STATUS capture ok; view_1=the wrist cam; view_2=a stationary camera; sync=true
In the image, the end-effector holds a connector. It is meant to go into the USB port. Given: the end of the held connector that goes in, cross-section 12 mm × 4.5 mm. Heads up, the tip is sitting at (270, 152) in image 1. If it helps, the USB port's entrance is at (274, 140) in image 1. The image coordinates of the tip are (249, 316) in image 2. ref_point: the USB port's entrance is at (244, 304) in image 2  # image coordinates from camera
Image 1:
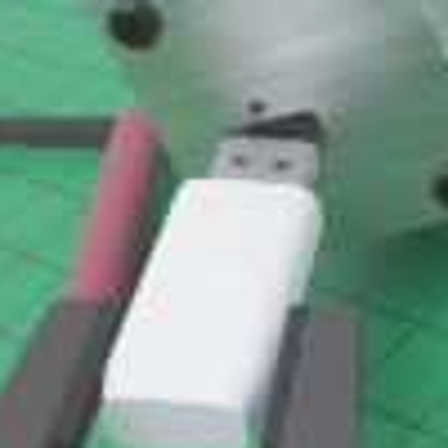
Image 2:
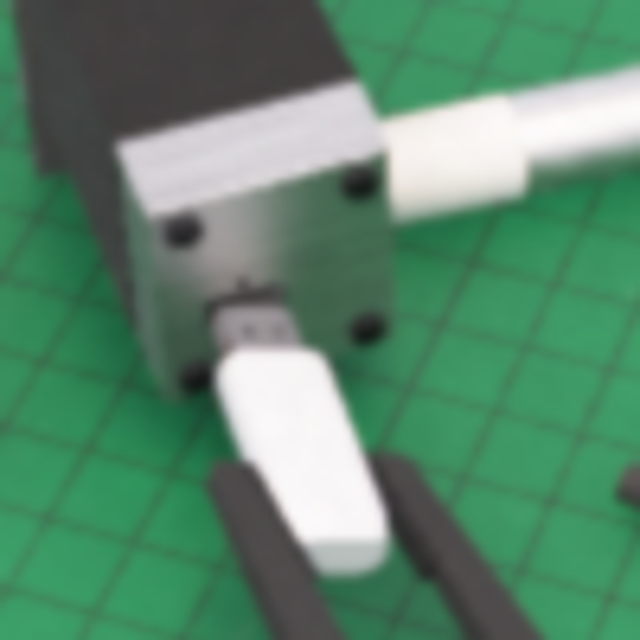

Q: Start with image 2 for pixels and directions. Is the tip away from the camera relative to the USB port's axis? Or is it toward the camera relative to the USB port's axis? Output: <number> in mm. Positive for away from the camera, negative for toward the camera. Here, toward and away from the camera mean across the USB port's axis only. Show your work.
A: Image 2: tip at (249, 316), USB port at (244, 304)
Image 1: tip at (270, 152), USB port at (274, 140)
Let g be the gap along the axis, d the offset away from image 2's camera, and s the offset to the right in image 2
s ≈ 0.0 mm
In image 2 it looks 2.2 mm out along the axis: 0.75 g + 0.66 d = 2.2
In image 1 it looks 0.1 mm across the axis (right is positive): 0.79 d + 0.62 s = 0.1
Solving: g = 2.8 mm, d = 0.1 mm
Final answer: +0.1
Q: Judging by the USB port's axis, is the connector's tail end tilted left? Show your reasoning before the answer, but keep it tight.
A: Tip at (249, 316)
50 mm back along its center line: (337, 550)
If it were straight, that would be at (349, 544)
The difference has a component of 13.7 px left
At about 6.6 px/mm, that's 13.7 / 6.6 = 2.1 mm
Its tail end leans asin(2.1 / 50) = 2° that way, so its tip points right
Final answer: Yes
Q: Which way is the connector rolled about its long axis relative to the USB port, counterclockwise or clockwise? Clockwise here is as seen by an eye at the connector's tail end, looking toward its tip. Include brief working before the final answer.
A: Across its tip, its midline runs from (215, 315) to (283, 317)
Matched to the USB port, that would run from (213, 325) to (285, 308)
So it's rolled about 22° clockwise
Final answer: Clockwise
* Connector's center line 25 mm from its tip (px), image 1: (228, 274)
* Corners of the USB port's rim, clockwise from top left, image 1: (223, 137), (310, 112), (325, 143), (239, 167)
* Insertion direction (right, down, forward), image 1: [0.07, -0.65, 0.76]
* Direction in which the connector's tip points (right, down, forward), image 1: [0.10, -0.66, 0.74]
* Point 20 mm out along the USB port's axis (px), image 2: (282, 391)
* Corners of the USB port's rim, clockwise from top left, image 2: (206, 304), (279, 283), (281, 304), (208, 324)
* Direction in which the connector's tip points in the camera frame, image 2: [-0.30, -0.65, 0.70]
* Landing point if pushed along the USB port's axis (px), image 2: (244, 304)
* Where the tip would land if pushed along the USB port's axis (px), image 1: (274, 140)
